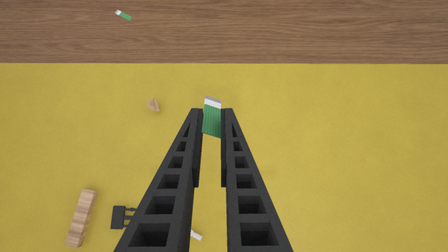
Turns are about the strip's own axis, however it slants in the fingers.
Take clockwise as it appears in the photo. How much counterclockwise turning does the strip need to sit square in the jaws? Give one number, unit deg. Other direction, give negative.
21
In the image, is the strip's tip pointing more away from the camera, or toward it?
away
